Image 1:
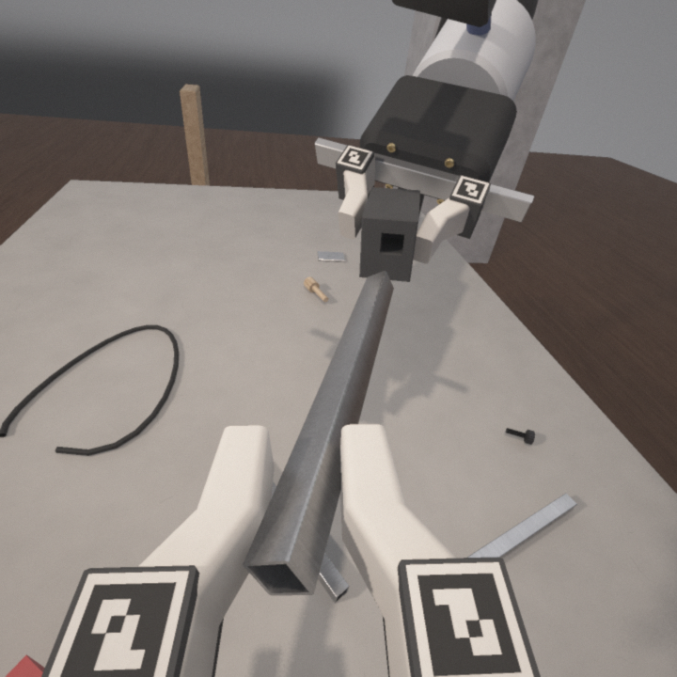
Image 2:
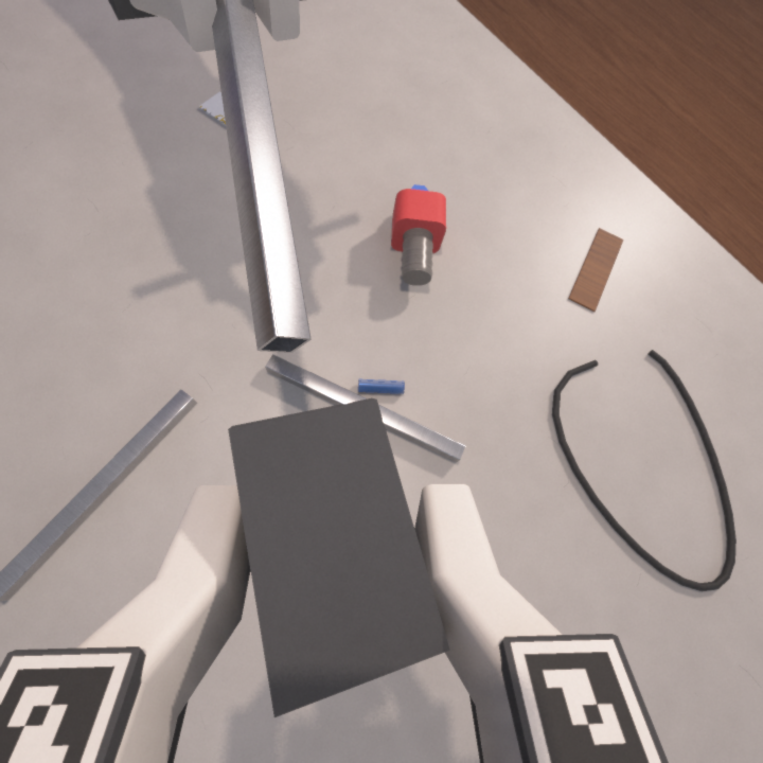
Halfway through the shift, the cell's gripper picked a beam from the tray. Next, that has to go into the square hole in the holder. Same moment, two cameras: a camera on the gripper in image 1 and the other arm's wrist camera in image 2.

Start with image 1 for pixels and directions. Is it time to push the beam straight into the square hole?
No. Swing the beam's tail end 3° to the right and 8° away from the viewer, pivoting on its tip. Twist it 29° clockwise, as seen from its tail end. Move the beam 2 mm to the right and 8 mm toward the viewer. Then push it straight in.

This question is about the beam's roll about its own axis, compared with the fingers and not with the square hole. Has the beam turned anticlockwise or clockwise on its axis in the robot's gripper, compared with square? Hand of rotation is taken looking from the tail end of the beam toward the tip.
anticlockwise

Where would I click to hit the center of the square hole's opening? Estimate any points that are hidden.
(391, 244)

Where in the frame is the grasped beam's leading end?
(380, 283)

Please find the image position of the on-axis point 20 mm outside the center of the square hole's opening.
(388, 263)

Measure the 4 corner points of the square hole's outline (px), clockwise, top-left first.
(381, 232), (404, 234), (402, 255), (379, 253)

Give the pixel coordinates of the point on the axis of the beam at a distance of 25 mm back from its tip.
(372, 307)

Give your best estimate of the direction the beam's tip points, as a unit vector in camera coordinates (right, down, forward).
[0.22, -0.50, 0.83]

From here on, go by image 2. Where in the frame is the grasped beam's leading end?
(284, 344)

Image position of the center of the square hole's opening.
(293, 433)

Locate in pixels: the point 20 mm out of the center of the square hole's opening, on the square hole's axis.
(275, 349)

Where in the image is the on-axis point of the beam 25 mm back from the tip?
(270, 254)

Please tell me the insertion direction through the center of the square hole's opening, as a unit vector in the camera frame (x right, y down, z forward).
[0.27, 0.90, -0.34]

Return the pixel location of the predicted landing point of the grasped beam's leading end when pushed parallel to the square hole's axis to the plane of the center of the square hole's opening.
(305, 441)

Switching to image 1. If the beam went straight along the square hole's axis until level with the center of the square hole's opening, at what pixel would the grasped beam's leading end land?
(384, 258)

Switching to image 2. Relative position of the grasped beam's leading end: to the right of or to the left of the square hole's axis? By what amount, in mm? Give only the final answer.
2 mm right

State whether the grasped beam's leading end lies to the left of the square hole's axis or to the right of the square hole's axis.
right
